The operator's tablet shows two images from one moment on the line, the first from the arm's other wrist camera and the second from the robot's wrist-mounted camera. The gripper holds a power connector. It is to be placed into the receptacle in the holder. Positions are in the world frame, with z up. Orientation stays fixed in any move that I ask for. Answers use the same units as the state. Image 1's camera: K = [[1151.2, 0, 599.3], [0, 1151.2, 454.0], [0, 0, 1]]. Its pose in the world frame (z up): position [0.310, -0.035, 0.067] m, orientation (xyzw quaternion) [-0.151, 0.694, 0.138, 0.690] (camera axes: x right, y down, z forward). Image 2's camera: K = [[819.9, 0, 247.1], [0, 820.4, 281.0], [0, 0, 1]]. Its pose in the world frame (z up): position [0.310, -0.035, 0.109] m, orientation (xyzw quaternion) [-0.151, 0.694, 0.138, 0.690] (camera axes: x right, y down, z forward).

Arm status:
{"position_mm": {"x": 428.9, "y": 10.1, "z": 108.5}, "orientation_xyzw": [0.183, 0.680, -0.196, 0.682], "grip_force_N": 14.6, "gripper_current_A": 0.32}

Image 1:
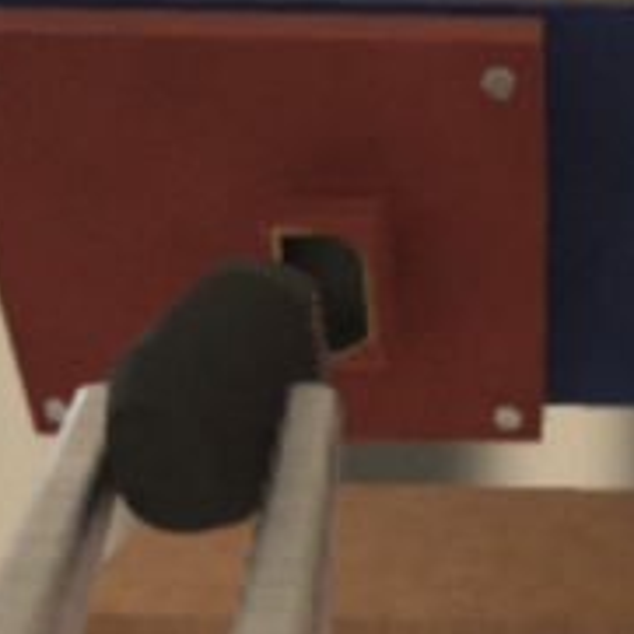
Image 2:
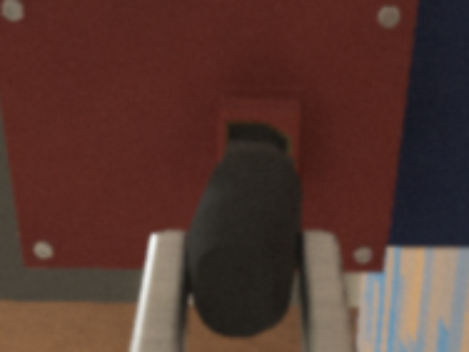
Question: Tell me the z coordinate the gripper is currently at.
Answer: 108.5

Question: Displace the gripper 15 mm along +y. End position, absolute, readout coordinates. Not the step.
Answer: {"x": 428.9, "y": 25.1, "z": 108.5}

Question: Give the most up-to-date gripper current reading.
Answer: 0.32 A

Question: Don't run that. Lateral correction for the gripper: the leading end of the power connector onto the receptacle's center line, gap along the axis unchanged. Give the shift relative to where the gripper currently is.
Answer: {"x": 1.0, "y": 6.6, "z": 0.2}
